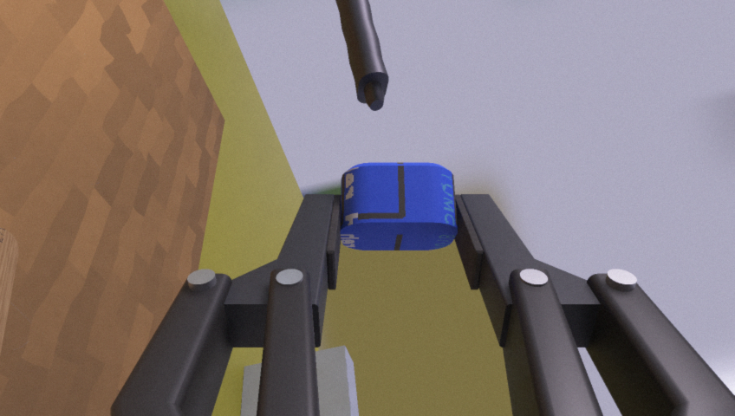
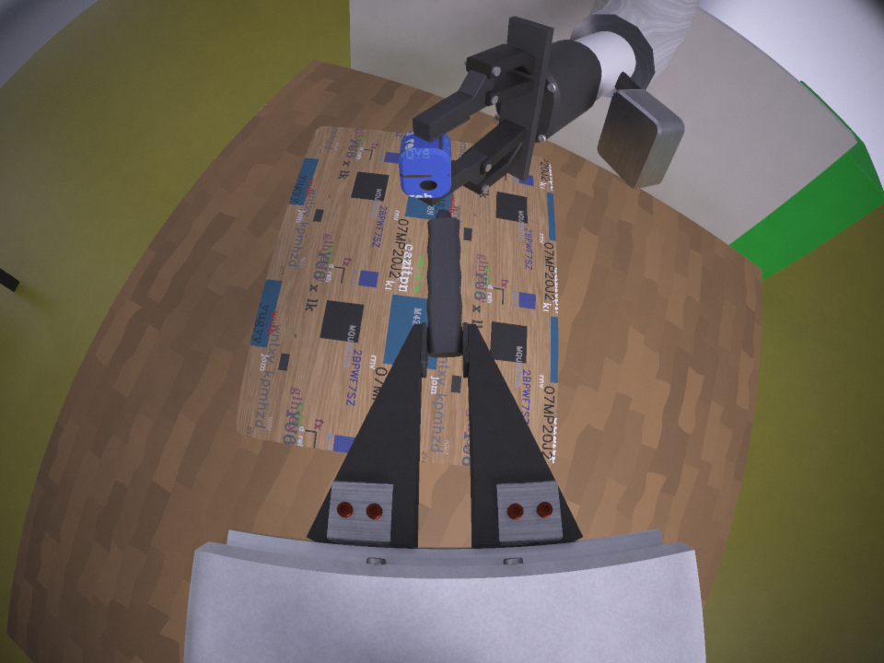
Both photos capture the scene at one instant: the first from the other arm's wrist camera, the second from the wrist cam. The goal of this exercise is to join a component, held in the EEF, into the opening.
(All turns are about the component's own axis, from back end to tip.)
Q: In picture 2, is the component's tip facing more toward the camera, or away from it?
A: away
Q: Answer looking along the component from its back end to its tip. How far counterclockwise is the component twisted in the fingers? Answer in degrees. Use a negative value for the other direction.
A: 6
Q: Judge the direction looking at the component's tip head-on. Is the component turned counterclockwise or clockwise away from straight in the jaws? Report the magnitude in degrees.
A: 6 degrees clockwise
